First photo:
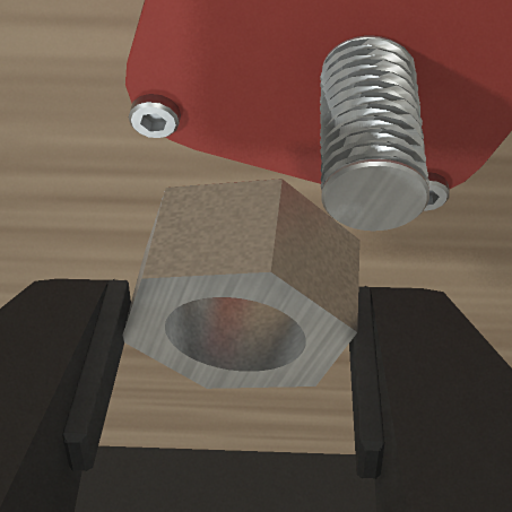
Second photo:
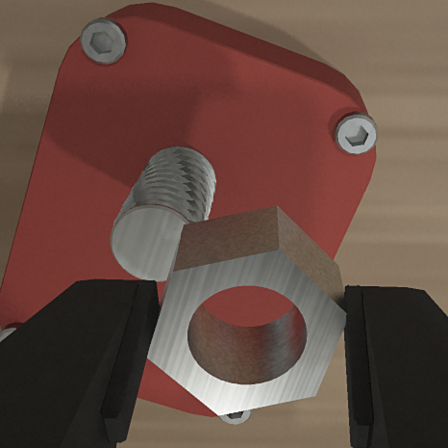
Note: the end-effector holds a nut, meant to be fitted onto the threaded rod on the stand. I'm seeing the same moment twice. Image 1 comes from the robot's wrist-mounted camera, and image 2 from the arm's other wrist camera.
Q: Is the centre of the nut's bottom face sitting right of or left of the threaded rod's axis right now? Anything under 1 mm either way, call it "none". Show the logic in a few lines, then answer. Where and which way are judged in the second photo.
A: Leading end at (248, 282), threaded rod at (153, 245)
Gap along the axis ≈ 6.9 mm
Pushed straight on, it lands at (252, 253)
Its miss has a component of 97.8 px right
Scale that way ≈ 7.67 px/mm
Offset = 97.8 / 7.67 = 12.8 mm
=> right
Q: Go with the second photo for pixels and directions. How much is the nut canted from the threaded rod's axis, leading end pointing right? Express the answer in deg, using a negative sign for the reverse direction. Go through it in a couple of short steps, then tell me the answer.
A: Leading end at (248, 282)
10 mm back along its center line: (247, 335)
If it were straight, that would be at (242, 335)
The difference has a component of 4.9 px right
At about 9.29 px/mm, that's 4.9 / 9.29 = 0.5 mm
Its rear end leans asin(0.5 / 10) = 3° that way, so its leading end points left
=> -3
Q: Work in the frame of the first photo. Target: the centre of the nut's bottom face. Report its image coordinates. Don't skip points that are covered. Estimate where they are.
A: (249, 244)
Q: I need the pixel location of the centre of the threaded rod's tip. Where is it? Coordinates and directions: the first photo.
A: (375, 199)
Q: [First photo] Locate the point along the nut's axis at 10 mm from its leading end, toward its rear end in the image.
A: (235, 334)
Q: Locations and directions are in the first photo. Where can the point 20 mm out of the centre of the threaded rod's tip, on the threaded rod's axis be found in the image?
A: (386, 377)
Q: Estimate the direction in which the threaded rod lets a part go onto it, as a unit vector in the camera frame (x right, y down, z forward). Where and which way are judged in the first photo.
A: [0.03, -0.69, 0.72]
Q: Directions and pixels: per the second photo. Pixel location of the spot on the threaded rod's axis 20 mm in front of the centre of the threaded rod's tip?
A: (113, 345)
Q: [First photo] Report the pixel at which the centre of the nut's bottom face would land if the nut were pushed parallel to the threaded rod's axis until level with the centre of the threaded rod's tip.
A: (253, 190)
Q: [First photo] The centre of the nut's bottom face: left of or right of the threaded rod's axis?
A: left
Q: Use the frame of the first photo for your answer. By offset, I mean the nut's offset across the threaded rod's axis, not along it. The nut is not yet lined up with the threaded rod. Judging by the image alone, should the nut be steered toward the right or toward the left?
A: Toward the right
